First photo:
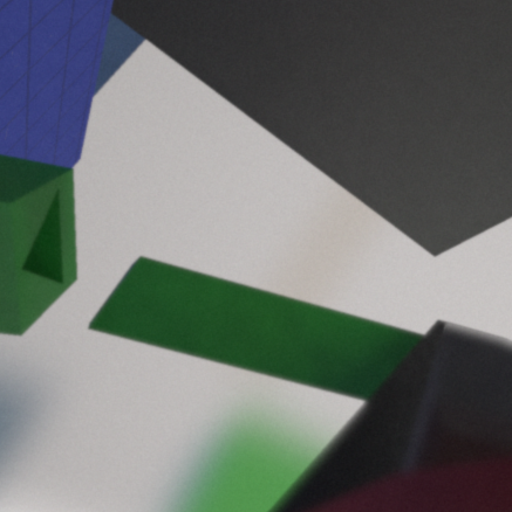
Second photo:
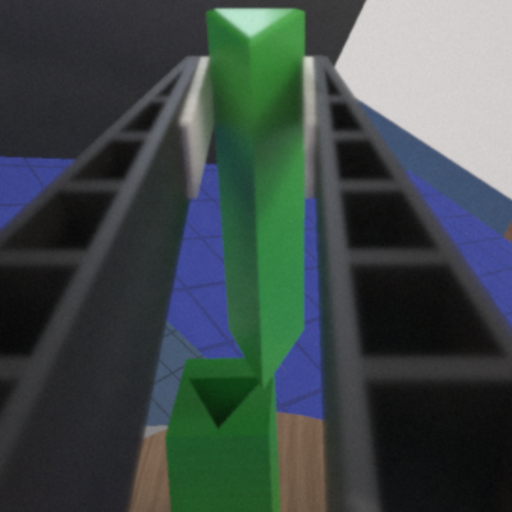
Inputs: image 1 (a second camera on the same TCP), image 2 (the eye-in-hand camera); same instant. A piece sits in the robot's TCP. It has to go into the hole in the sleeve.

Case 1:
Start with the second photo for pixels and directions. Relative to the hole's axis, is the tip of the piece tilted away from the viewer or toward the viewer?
away
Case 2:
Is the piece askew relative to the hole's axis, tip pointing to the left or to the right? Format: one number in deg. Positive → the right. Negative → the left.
0
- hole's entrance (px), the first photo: (49, 247)
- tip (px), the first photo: (117, 306)
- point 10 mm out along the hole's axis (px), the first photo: (113, 256)
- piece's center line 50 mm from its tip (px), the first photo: (368, 372)
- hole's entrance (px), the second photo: (224, 393)
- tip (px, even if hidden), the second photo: (265, 351)
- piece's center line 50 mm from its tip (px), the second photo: (259, 180)
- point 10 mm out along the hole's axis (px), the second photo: (221, 356)
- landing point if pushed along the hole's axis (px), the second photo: (267, 390)
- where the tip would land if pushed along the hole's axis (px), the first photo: (53, 297)
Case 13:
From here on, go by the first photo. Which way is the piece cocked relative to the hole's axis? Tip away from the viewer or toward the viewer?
away
